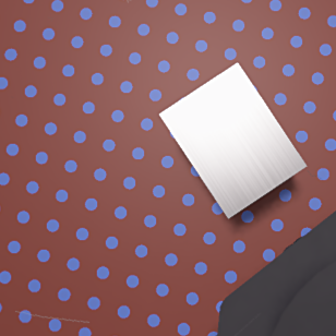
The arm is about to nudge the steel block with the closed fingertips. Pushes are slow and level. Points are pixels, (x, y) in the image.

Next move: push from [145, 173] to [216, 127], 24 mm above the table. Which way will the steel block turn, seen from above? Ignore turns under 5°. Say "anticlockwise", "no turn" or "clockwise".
clockwise
